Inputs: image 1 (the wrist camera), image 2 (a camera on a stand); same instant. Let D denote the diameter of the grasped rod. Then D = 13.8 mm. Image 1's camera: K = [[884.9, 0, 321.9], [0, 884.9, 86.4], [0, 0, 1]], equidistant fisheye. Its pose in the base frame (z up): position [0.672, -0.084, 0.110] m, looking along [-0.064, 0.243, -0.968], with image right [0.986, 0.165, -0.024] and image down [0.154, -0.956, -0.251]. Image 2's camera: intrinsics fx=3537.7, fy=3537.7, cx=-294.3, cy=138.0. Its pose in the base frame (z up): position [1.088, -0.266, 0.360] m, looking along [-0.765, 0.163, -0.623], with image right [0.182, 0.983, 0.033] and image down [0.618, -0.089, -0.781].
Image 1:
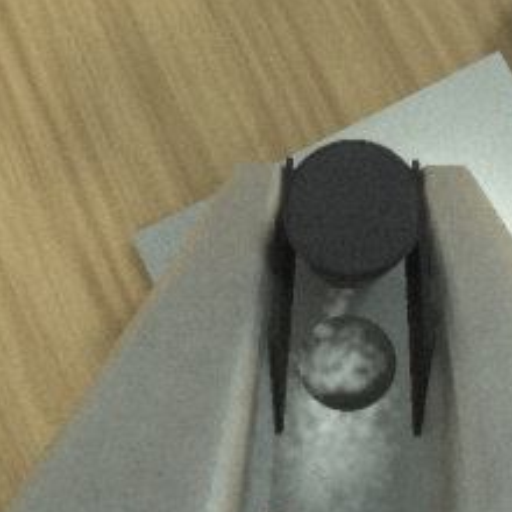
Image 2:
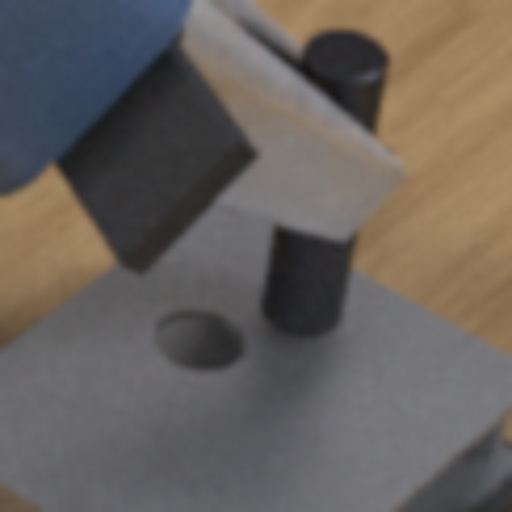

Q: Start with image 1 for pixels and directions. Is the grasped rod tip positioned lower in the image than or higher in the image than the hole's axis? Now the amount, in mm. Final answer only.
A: higher, 19 mm
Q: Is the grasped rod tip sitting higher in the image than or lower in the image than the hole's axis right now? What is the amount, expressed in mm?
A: higher, 19 mm
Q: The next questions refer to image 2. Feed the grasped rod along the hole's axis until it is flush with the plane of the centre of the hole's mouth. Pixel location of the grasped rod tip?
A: (299,318)
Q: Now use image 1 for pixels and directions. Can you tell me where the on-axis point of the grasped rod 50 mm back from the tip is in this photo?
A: (352,213)
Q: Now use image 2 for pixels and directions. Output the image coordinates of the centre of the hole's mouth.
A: (199,340)
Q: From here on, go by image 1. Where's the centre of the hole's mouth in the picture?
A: (347,363)
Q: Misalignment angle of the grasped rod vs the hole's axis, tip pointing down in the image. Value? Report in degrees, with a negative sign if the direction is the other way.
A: 0
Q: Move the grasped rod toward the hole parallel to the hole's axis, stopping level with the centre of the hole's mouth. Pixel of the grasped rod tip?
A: (349,247)
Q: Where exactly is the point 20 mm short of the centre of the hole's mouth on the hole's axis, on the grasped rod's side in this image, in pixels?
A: (348,372)
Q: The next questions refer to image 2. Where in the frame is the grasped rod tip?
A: (301,312)
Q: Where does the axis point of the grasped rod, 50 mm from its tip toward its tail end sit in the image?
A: (342,76)
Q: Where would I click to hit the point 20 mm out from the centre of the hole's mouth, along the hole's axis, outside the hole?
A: (214,248)
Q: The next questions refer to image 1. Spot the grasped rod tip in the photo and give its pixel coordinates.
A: (349,246)
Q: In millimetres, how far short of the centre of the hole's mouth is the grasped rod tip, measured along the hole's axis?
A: 1 mm
